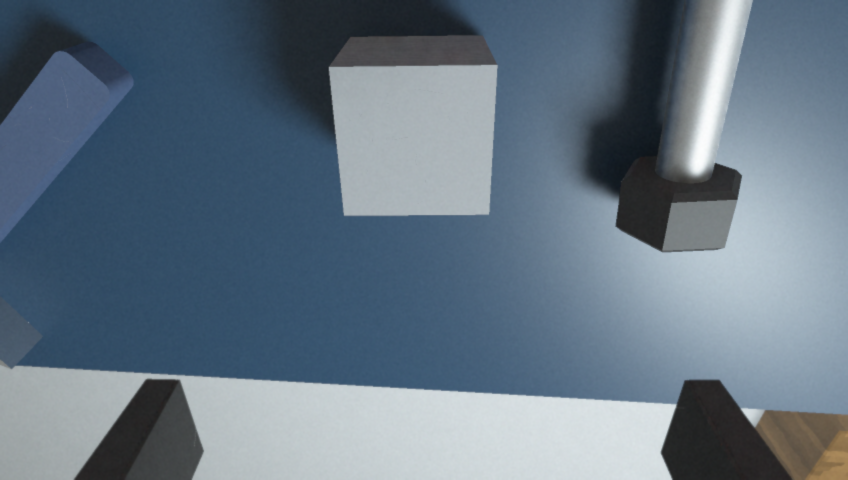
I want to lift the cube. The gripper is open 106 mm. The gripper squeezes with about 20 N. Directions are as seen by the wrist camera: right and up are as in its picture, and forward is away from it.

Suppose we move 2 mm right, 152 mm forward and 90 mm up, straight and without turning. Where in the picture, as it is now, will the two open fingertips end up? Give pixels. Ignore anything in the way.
(326, 140) and (534, 139)

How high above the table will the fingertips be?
-5 mm

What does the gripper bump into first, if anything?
The table
